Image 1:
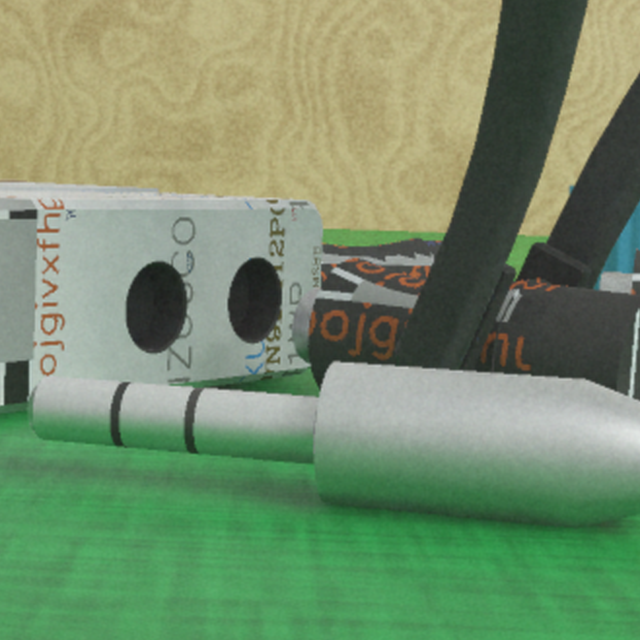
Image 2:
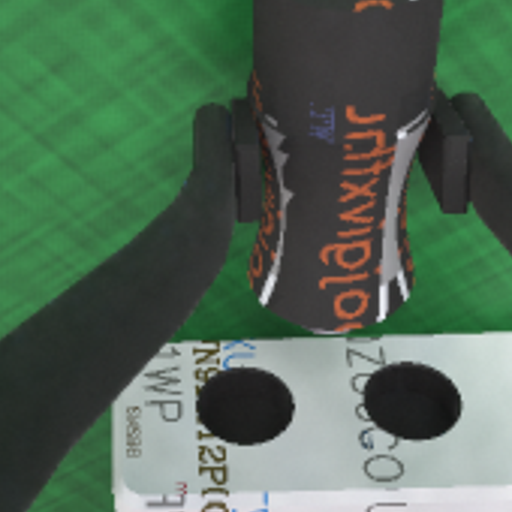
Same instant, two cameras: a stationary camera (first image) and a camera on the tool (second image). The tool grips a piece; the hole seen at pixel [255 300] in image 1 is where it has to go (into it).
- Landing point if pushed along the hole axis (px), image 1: (212, 313)
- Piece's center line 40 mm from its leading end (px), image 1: (605, 367)
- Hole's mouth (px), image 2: (245, 405)
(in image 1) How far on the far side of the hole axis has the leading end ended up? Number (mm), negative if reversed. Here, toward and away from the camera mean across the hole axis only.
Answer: -9.0
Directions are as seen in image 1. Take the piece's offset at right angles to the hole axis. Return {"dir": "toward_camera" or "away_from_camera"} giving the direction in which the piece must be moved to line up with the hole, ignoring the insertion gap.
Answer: {"dir": "away_from_camera"}
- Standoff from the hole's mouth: 16.9 mm
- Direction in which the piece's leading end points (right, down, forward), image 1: [-0.76, -0.09, 0.64]
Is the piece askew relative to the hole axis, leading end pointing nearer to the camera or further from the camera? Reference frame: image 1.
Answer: Nearer
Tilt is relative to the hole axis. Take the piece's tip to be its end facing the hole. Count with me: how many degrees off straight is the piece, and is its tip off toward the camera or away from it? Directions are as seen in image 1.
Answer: 2 degrees, toward the camera.
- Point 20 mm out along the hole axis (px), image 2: (249, 297)
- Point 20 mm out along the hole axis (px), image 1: (375, 312)
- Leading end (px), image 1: (313, 325)
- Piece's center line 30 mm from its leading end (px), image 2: (341, 94)
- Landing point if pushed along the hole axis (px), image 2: (318, 393)
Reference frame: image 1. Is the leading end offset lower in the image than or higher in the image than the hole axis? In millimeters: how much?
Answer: Lower, 2.5 mm
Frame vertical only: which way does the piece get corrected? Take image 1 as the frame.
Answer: Toward the top
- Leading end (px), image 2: (328, 304)
